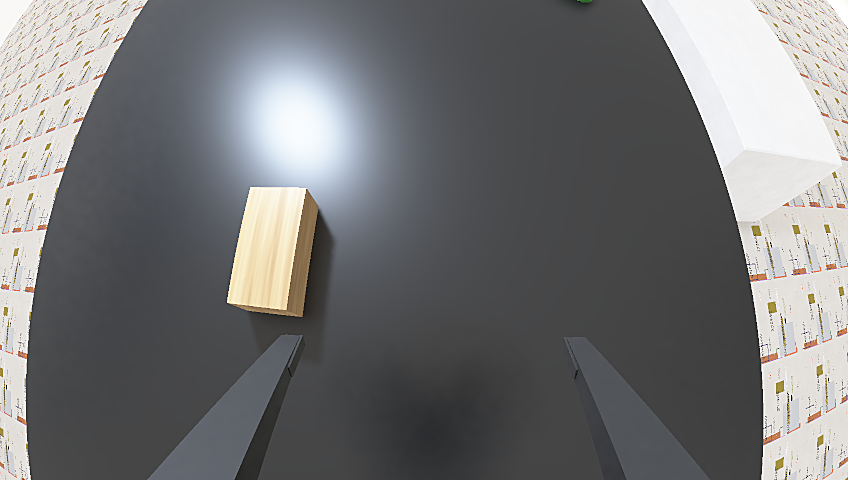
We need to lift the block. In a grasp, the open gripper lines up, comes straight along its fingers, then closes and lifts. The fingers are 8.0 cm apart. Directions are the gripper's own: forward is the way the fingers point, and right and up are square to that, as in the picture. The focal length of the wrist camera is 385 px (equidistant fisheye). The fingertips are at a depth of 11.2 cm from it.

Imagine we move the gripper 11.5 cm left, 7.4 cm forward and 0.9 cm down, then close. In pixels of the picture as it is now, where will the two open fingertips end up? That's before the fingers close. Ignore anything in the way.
[163, 251] and [284, 253]

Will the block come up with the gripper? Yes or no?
No

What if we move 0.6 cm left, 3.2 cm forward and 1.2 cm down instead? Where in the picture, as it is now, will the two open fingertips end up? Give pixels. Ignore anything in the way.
[318, 309] and [521, 311]

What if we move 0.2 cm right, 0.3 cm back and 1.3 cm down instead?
[316, 376] and [562, 377]

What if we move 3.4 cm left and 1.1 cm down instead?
[222, 355] and [451, 369]

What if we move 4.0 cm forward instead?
[332, 273] and [534, 275]

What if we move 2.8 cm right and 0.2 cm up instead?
[392, 340] and [640, 332]

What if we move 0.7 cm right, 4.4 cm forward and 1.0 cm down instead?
[353, 290] and [544, 290]

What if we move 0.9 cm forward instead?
[312, 321] and [554, 323]

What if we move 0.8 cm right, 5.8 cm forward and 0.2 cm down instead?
[360, 257] and [543, 258]
